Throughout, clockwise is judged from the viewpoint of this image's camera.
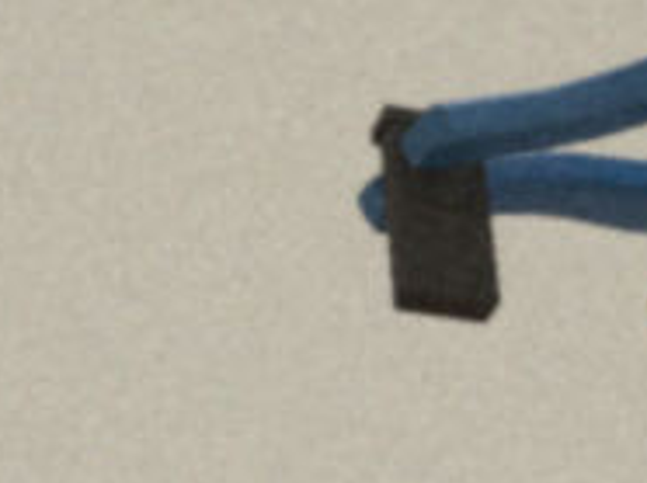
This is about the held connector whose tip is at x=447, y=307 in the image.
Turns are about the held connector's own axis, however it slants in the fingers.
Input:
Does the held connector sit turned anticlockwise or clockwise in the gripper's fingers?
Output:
anticlockwise

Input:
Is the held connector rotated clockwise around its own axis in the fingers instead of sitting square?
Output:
no

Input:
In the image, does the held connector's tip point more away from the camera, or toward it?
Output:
toward
